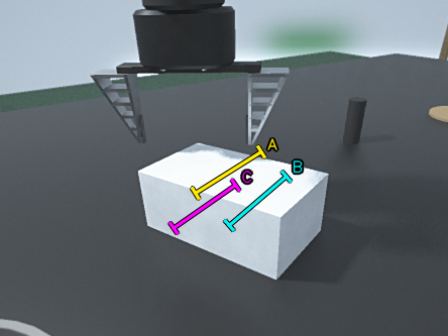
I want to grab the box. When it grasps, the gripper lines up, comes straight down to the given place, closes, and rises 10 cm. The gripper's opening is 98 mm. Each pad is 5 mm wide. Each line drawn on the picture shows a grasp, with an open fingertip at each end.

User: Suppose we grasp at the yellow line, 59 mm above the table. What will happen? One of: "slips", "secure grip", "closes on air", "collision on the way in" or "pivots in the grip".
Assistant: closes on air
